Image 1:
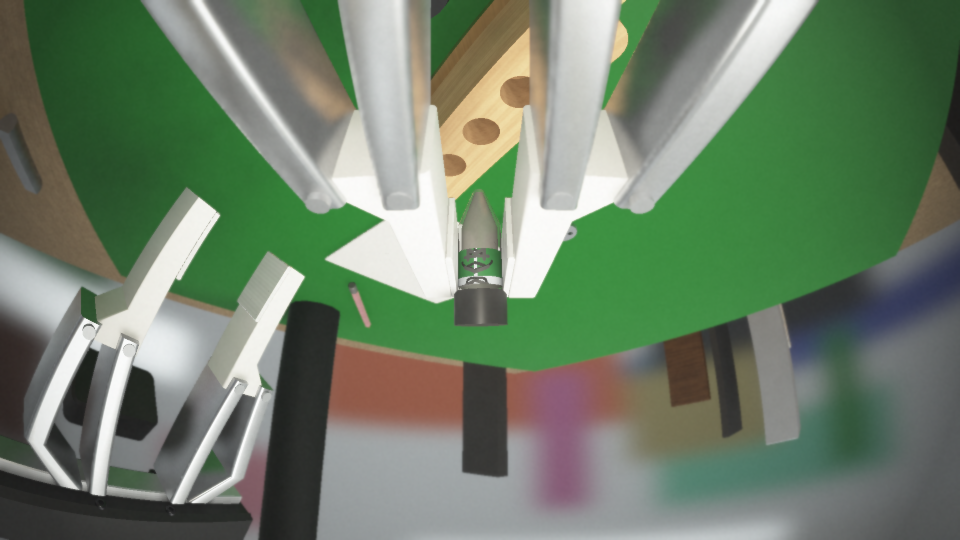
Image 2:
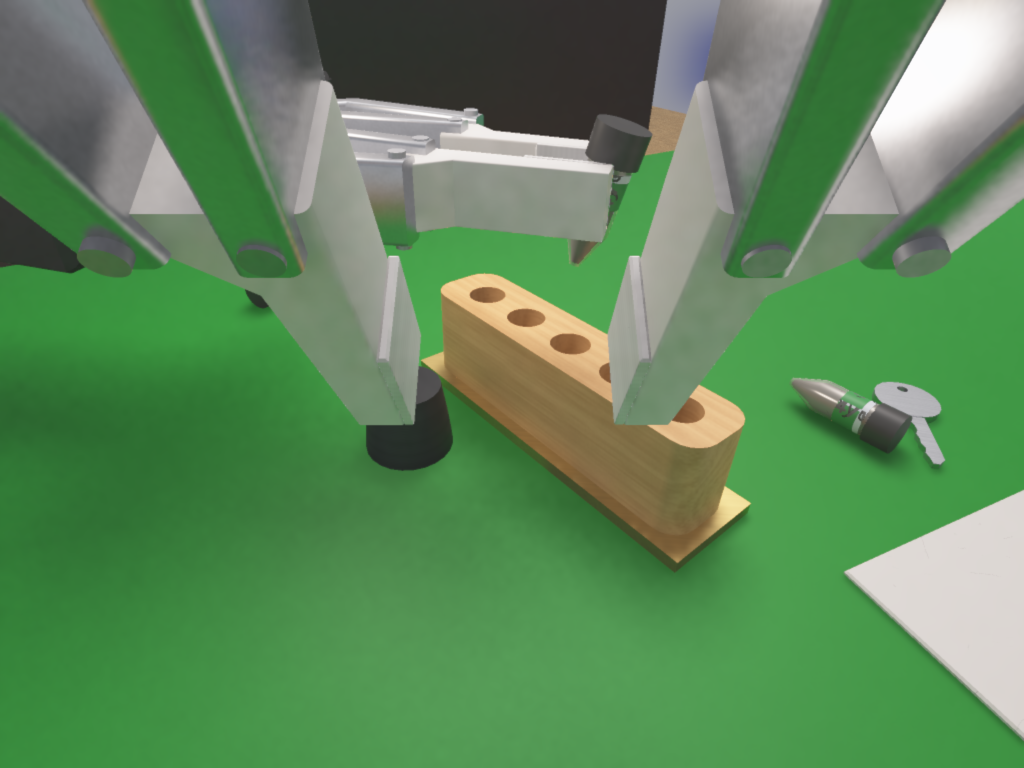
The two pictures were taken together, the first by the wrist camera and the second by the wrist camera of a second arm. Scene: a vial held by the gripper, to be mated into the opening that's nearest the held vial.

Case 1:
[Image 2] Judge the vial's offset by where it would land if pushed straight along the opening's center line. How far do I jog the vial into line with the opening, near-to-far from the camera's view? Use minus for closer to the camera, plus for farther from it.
+0.7 mm
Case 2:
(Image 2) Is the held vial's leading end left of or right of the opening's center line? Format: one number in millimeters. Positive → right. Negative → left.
-1.0
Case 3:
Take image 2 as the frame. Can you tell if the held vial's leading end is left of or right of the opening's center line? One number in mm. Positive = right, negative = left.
-1.0
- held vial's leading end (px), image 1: [478, 191]
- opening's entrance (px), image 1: [481, 132]
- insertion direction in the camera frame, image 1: [0.00, -0.90, 0.43]
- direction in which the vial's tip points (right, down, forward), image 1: [-0.02, -0.98, 0.20]
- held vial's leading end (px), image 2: [574, 263]
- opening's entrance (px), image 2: [570, 343]
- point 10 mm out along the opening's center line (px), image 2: [572, 316]
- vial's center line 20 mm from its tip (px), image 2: [597, 201]
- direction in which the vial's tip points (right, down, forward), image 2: [-0.26, 0.77, 0.58]
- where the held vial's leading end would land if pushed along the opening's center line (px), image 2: [567, 344]
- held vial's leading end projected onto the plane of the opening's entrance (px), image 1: [478, 130]
